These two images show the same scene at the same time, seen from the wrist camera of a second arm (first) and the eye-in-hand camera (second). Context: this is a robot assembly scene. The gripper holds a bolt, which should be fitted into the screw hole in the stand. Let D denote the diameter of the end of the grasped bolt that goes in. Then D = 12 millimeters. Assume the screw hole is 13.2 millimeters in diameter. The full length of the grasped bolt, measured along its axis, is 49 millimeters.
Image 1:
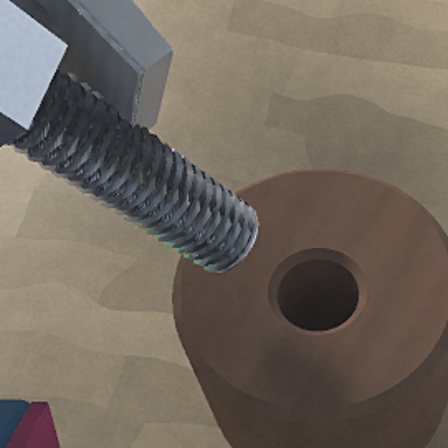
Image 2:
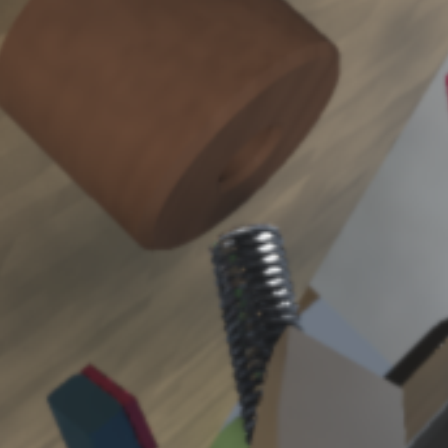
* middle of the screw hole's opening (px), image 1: (317, 290)
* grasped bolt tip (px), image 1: (230, 239)
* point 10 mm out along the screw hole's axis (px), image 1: (312, 257)
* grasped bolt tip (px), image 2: (245, 239)
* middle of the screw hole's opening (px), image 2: (250, 158)
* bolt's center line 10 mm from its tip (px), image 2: (257, 297)
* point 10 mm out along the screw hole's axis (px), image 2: (291, 197)
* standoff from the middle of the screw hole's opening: 10.9 mm
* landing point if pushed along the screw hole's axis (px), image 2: (197, 194)
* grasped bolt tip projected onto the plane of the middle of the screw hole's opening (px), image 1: (241, 276)
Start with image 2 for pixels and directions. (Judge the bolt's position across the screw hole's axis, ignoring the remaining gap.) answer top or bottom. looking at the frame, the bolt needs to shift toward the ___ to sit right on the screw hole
top
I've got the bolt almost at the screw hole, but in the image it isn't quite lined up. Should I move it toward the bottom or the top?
top
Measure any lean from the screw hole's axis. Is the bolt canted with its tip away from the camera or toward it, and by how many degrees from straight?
Tip away from the camera, 17°
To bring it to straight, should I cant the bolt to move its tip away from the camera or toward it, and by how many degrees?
Tip toward the camera, 17°
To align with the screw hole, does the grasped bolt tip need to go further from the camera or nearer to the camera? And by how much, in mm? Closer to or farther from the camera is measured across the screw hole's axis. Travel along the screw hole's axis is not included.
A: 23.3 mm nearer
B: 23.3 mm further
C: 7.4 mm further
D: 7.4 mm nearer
C
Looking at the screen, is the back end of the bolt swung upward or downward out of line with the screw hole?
downward
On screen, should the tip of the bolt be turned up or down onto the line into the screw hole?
down
